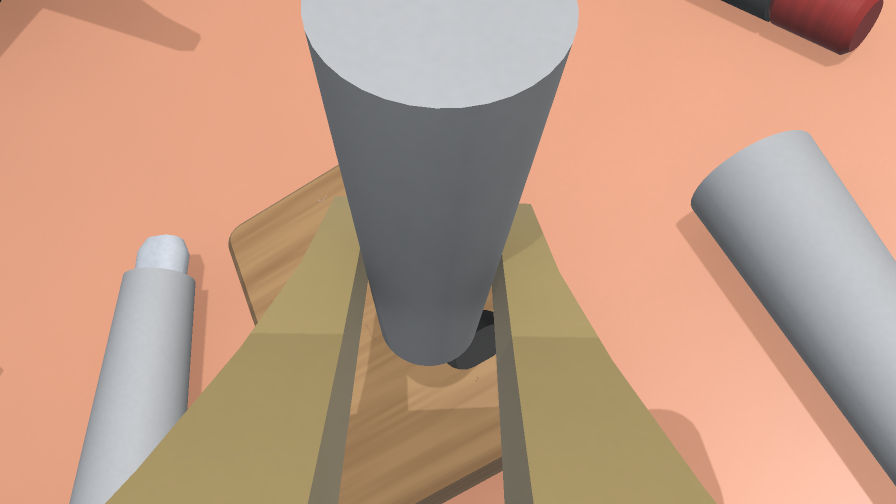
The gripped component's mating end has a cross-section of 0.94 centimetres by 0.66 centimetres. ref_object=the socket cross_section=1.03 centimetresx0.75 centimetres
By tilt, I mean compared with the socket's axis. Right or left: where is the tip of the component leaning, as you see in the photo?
left
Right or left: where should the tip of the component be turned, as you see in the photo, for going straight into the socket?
right
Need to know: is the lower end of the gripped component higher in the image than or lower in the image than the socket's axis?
lower
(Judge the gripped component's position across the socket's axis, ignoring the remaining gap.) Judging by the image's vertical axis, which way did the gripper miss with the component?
Down
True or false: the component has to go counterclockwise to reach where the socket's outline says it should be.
True.
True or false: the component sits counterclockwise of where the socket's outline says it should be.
False.
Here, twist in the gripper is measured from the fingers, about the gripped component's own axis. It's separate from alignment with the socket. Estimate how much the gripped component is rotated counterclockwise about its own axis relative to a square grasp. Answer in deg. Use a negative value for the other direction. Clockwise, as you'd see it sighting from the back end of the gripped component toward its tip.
0
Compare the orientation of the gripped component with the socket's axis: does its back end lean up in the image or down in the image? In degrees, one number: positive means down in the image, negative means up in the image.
-6
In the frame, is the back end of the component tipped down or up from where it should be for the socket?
up
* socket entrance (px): (472, 339)
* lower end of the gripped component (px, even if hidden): (427, 343)
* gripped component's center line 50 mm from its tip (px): (436, 101)
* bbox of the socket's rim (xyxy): [440, 310, 506, 369]
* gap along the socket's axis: 8.6 mm
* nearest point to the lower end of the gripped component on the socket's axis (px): (454, 322)
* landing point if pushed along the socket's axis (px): (447, 358)
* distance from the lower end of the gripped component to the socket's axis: 4.6 mm
